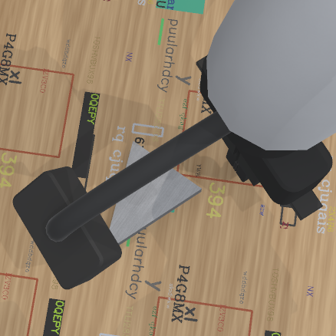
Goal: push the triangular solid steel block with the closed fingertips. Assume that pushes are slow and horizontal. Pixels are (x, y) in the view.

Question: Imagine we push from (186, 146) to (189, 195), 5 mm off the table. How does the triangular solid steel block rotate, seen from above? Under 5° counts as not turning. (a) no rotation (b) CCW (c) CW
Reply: c
